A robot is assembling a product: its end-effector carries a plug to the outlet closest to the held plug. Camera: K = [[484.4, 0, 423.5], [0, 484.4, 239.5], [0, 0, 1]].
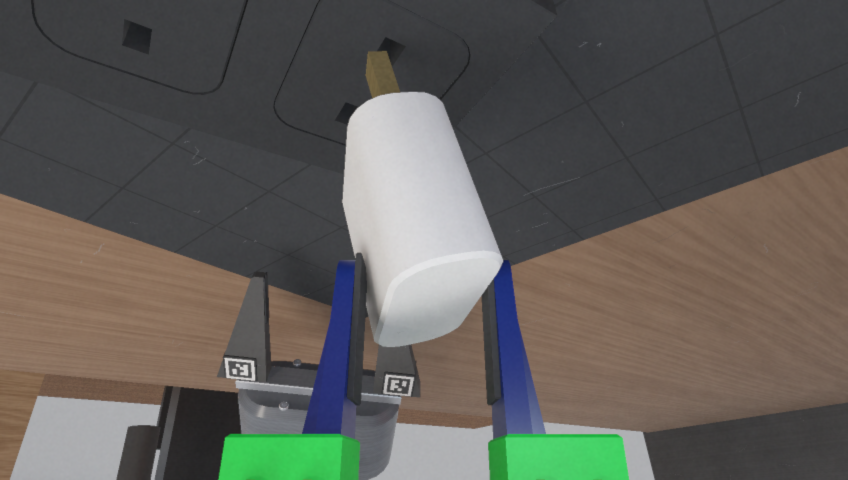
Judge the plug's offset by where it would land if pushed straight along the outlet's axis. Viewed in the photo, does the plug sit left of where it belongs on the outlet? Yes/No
No
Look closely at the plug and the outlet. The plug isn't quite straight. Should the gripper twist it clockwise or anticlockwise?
clockwise
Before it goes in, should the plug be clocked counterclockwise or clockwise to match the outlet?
clockwise
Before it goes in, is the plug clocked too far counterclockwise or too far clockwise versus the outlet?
counterclockwise
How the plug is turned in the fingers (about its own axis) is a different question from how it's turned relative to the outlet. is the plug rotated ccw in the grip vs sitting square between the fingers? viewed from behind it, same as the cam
no
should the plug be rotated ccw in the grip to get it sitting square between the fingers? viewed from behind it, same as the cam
yes
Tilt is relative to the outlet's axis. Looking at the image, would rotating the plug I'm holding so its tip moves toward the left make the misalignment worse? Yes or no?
Yes
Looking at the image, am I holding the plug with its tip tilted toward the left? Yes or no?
Yes
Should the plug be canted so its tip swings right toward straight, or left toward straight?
Right
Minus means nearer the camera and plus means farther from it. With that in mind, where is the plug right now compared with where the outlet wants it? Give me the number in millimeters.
-1.8 mm
